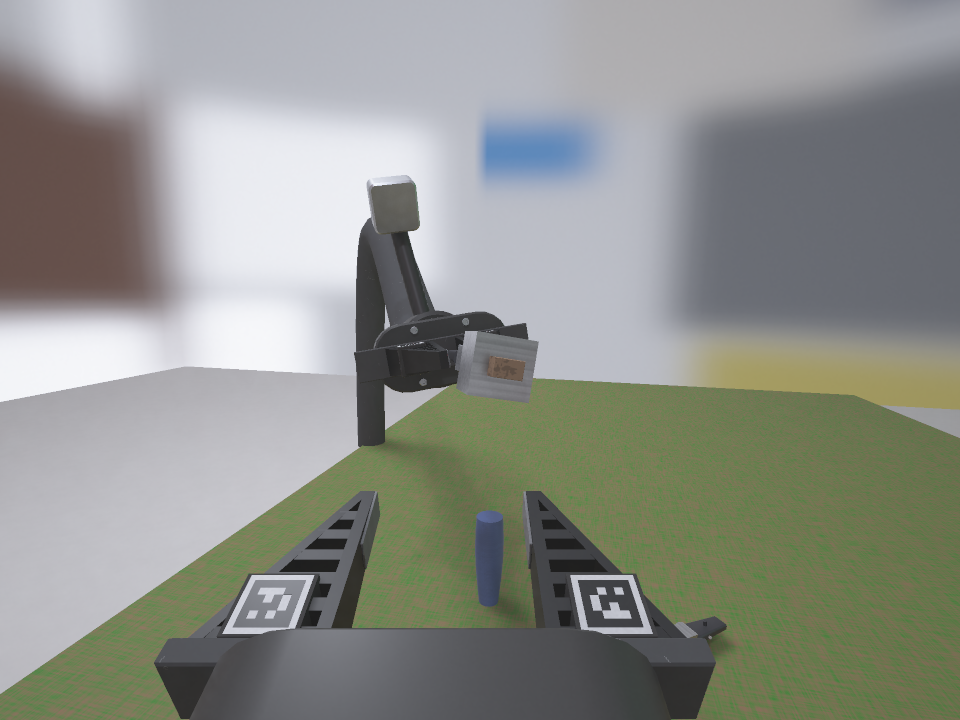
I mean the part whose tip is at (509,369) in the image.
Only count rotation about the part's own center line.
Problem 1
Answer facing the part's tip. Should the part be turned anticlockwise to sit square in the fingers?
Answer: yes
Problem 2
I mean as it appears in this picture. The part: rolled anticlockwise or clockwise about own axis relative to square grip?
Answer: clockwise
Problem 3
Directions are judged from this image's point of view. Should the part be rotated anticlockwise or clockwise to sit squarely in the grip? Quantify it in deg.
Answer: anticlockwise, 19 deg
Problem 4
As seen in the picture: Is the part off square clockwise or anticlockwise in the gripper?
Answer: clockwise
